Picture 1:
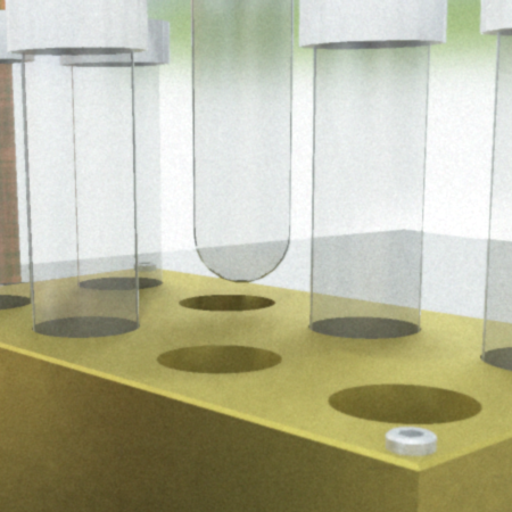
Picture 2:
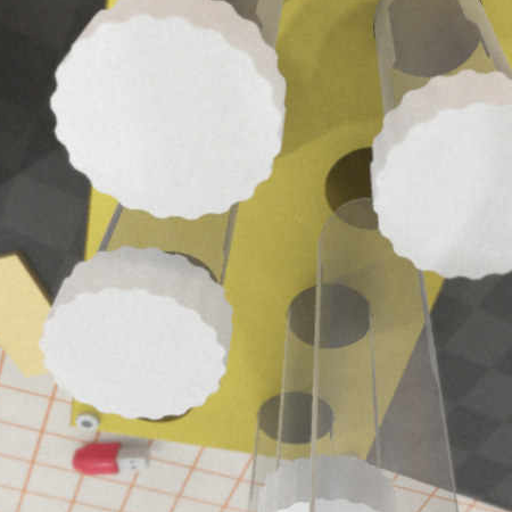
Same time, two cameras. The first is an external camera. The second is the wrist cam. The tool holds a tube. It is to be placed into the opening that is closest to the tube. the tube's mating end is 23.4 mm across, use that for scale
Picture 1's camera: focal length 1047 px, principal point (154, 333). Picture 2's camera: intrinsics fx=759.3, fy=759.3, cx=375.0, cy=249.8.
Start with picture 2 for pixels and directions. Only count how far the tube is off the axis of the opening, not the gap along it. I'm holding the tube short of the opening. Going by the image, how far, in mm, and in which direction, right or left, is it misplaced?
2.0 mm, left
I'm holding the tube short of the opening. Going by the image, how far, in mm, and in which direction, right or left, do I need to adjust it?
2.0 mm, right
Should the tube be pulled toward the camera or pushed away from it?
pulled
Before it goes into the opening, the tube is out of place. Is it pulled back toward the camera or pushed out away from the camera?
Pushed out
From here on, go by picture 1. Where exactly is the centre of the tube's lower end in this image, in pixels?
(241, 281)
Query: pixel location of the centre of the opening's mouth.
(227, 302)
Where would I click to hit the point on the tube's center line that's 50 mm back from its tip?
(242, 68)
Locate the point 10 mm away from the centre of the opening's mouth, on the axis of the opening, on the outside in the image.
(226, 262)
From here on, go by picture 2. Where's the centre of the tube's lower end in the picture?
(367, 220)
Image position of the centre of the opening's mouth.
(373, 189)
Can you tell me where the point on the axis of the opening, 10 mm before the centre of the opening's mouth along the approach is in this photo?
(374, 212)
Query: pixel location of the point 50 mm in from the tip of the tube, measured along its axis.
(375, 367)
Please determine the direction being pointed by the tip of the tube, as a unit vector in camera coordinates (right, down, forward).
[-0.04, -0.59, 0.81]
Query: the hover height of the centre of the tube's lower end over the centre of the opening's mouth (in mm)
5.9 mm
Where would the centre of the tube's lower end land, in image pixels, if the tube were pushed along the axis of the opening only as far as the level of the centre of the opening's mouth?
(366, 207)
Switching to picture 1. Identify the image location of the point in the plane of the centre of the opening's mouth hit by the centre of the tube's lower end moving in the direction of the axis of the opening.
(241, 305)
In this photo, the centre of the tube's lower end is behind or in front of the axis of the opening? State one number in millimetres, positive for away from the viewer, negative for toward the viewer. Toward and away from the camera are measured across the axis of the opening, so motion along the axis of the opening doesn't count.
-4.1
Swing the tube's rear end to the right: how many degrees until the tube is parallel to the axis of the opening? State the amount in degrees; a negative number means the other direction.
0
